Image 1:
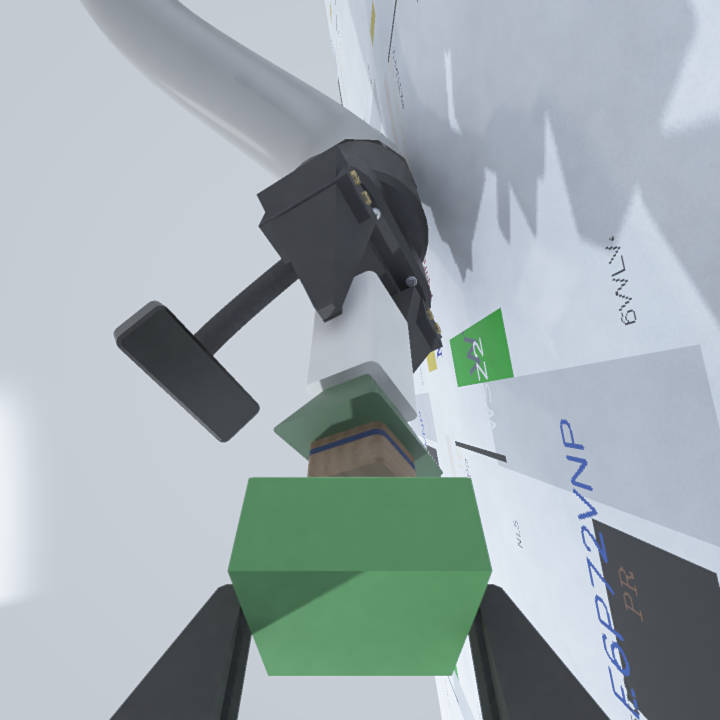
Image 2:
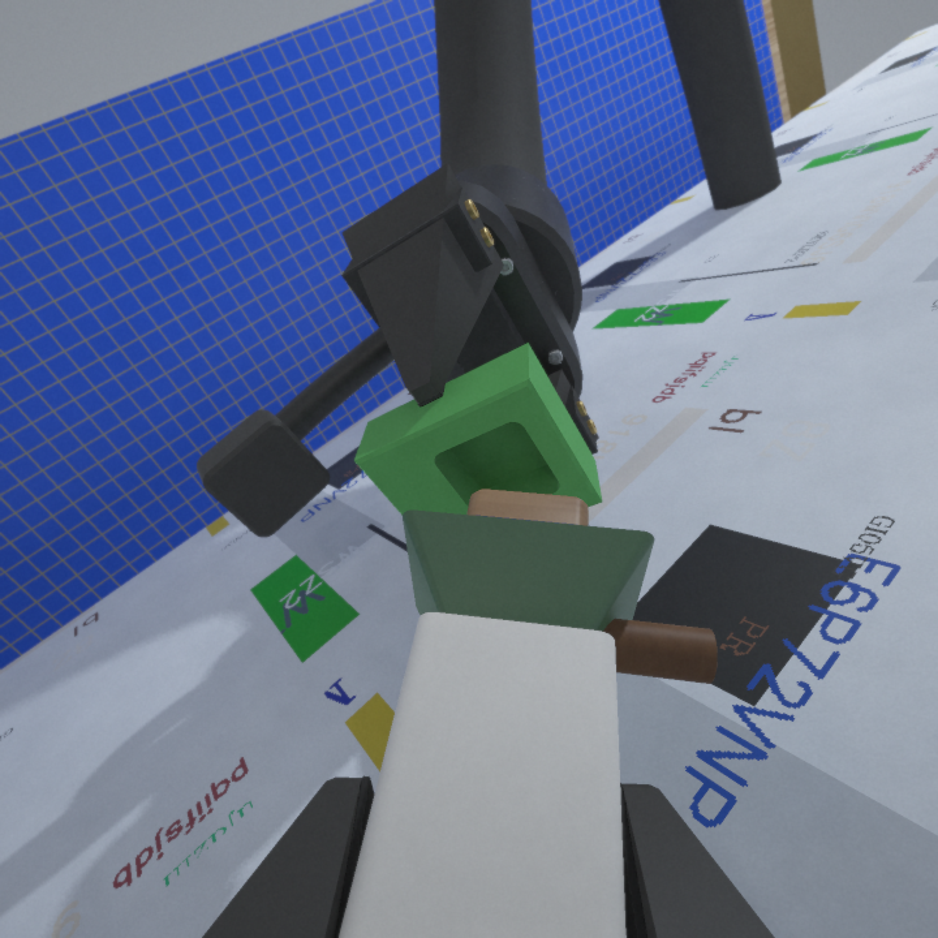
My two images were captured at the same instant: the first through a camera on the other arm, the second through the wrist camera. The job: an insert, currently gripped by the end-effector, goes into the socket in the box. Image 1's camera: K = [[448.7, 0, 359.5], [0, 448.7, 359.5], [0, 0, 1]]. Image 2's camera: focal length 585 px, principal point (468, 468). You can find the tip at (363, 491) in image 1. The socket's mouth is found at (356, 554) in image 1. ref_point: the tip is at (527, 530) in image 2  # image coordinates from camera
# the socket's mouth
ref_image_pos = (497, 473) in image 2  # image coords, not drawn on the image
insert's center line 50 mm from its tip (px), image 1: (363, 349)
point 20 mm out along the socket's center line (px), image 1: (356, 472)
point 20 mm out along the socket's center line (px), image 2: (494, 540)
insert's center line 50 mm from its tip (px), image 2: (496, 822)
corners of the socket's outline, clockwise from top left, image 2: (429, 457), (518, 418), (563, 489), (479, 521)
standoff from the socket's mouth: 19.0 mm
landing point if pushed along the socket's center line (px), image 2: (526, 468)
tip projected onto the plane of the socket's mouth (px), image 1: (363, 569)

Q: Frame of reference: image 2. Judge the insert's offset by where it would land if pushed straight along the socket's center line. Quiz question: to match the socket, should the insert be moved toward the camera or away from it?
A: Away from it

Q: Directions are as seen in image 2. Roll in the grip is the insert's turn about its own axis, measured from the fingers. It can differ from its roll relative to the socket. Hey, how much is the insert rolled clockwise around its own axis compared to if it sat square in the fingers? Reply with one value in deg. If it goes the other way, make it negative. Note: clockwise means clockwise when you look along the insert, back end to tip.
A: 0

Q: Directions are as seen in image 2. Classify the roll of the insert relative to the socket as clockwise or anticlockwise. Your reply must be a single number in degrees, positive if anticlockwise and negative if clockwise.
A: -29

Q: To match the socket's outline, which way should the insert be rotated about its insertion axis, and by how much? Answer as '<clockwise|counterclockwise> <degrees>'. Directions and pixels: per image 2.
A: counterclockwise 29

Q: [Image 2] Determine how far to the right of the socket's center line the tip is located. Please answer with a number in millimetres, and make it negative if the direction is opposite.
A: 6.1

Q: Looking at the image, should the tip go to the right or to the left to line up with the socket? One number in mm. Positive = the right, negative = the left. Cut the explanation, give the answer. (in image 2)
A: -6.1

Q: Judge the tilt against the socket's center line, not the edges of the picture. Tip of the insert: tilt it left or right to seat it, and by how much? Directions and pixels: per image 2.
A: Left by 5°

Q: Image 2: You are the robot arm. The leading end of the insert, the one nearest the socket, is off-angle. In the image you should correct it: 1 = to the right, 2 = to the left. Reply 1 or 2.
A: 2

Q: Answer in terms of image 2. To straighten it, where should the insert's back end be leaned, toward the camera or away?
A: It should be leaned toward the camera.

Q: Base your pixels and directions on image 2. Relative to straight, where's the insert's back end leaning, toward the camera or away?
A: It's leaning away from the camera.
